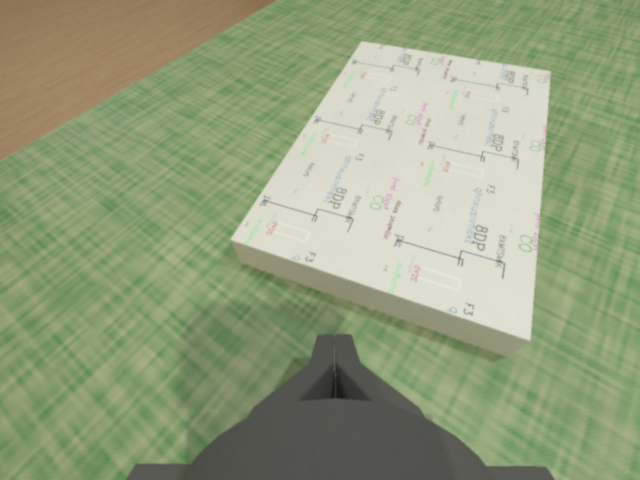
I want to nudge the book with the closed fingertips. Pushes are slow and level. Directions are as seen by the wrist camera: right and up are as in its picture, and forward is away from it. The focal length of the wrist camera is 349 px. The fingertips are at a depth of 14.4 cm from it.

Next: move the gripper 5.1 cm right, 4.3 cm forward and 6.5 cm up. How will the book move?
It slides, and turns counterclockwise by about 10° (seen from above).

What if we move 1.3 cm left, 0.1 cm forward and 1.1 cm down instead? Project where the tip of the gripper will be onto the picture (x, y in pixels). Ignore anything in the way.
[304, 382]
